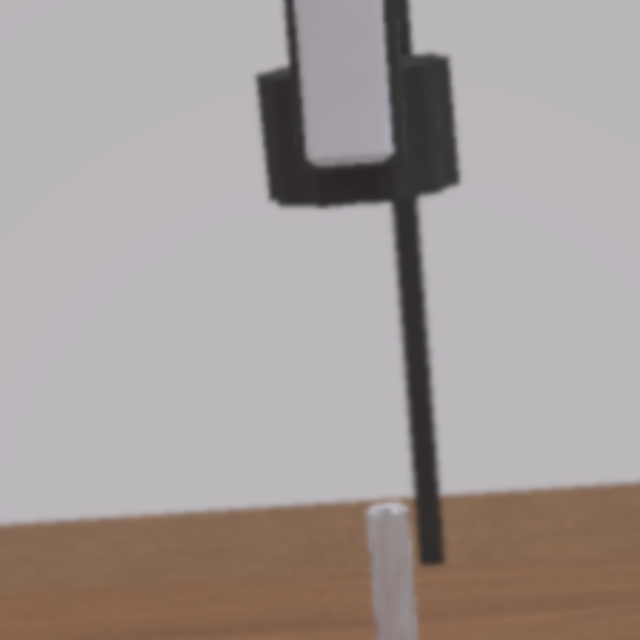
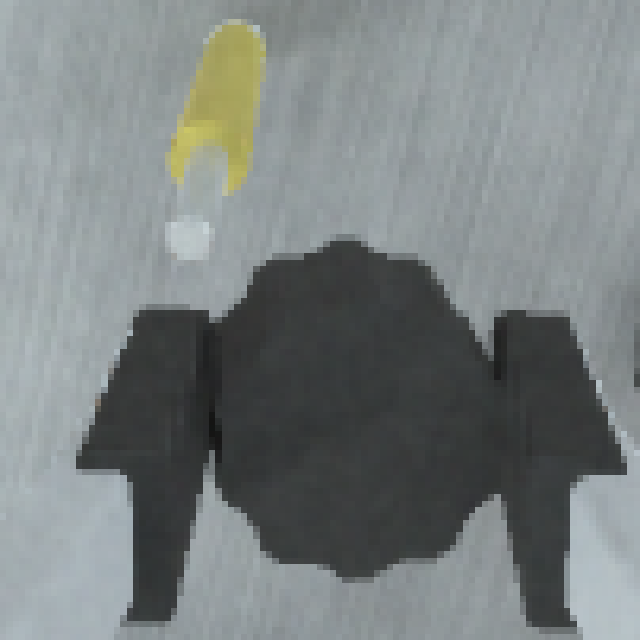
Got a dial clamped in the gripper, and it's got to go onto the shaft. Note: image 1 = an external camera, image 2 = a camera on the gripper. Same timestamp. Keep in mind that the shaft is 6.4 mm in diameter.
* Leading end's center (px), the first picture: (364, 191)
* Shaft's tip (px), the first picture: (386, 506)
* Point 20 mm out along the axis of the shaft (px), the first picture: (376, 374)
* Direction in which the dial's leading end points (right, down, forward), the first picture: [0.10, 0.95, 0.29]
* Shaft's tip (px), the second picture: (189, 242)
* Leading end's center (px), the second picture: (340, 367)
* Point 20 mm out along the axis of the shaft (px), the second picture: (176, 293)
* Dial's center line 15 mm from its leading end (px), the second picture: (360, 432)
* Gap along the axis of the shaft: 48 mm
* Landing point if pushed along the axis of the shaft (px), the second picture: (331, 228)
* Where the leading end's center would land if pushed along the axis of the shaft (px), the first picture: (391, 528)
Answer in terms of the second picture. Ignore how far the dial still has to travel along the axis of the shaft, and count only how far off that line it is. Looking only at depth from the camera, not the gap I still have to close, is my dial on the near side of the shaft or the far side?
It's on the near side.
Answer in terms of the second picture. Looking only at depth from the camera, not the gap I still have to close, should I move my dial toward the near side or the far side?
Toward the far side.
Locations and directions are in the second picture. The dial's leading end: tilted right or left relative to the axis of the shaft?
Left
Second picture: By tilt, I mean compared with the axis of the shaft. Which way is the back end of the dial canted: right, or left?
It's canted right.
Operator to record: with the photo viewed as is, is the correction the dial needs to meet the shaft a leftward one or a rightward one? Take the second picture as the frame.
Leftward
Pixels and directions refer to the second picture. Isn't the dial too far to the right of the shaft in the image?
Yes
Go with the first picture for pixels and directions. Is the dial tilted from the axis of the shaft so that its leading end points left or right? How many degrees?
Right, 1°
